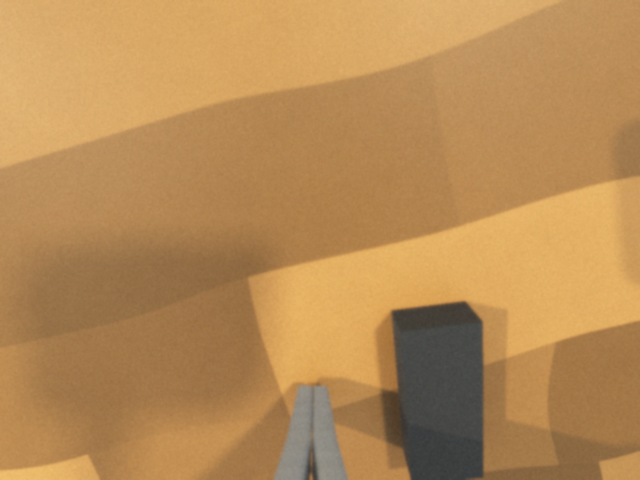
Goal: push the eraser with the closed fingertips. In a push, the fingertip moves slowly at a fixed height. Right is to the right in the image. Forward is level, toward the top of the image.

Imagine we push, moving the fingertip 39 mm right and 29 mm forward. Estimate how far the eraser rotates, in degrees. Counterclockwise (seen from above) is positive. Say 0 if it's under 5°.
-37

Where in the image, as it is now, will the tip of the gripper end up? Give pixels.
(458, 315)

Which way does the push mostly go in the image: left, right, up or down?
right
